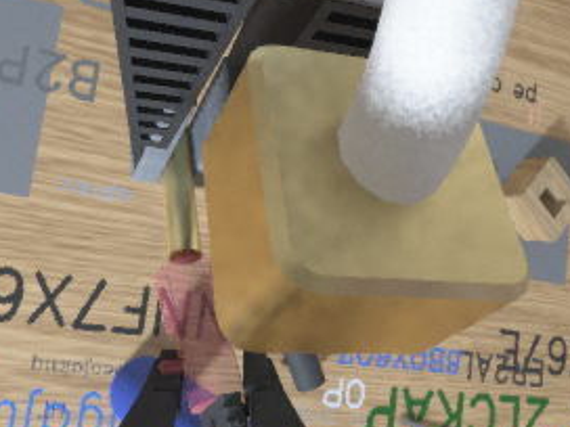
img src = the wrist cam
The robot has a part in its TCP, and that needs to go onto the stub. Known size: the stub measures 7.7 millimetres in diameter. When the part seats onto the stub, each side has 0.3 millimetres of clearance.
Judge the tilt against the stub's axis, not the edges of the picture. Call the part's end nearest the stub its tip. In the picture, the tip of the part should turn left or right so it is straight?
right

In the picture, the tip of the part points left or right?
left
